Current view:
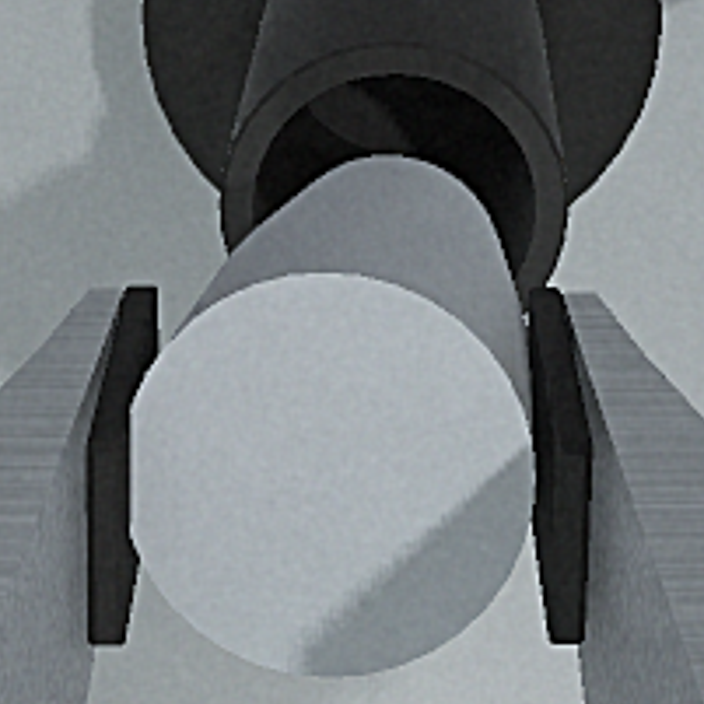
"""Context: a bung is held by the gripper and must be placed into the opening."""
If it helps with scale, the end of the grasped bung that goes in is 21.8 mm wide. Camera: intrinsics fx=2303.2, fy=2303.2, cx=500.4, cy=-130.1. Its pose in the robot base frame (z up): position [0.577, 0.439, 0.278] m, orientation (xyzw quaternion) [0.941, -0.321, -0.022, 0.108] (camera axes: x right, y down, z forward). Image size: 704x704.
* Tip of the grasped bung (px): [388, 267]
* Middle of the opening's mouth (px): [394, 209]
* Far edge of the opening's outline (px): [388, 342]
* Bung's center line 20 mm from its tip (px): [365, 346]
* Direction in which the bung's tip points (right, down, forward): [0.03, -0.09, 1.00]
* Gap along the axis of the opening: 9 mm
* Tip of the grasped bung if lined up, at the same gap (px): [392, 255]
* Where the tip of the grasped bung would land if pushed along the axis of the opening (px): [390, 221]

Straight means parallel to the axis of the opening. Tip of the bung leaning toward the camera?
No

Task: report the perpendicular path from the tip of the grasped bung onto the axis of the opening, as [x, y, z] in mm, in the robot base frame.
[0.8, 0.6, 0.0]

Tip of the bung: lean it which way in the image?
Left

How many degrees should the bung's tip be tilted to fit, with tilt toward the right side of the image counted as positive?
-4°

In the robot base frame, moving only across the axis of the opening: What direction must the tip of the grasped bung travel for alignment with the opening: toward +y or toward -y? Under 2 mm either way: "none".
none

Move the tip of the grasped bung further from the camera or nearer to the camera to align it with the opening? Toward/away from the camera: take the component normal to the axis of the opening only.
Nearer

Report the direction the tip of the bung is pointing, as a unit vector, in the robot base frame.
[-0.03, -0.14, -0.99]
